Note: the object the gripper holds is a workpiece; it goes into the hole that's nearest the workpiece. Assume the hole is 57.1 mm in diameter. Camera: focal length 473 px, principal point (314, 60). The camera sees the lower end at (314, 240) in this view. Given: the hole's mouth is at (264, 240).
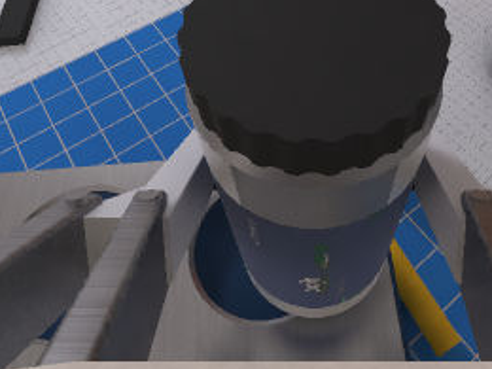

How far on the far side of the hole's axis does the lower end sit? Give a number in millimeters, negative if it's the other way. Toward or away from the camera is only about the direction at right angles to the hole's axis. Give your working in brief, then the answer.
Lower end at (314, 240), hole at (264, 240)
Gap along the axis ≈ 5.0 mm
Pushed straight in, it lands at (314, 244)
Its miss has a component of 11.2 px toward the camera
Scale that way ≈ 2.51 px/mm
Offset = 11.2 / 2.51 = 4.5 mm
So: -4.5
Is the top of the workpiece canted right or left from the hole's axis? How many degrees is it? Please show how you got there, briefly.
Lower end at (314, 240)
50 mm back along its center line: (314, 184)
If it were straight, that would be at (314, 184)
The difference has a component of 0.0 px right
At about 3.2 px/mm, that's 0.0 / 3.2 = 0.0 mm
Its top leans asin(0.0 / 50) = 0° that way
So: 0°
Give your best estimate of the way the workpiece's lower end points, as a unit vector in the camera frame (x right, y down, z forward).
[0.00, 0.64, 0.77]
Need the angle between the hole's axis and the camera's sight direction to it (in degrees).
20°
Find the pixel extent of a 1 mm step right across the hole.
2.5
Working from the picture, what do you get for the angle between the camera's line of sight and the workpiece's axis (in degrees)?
19°
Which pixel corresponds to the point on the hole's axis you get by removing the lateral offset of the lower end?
(263, 236)
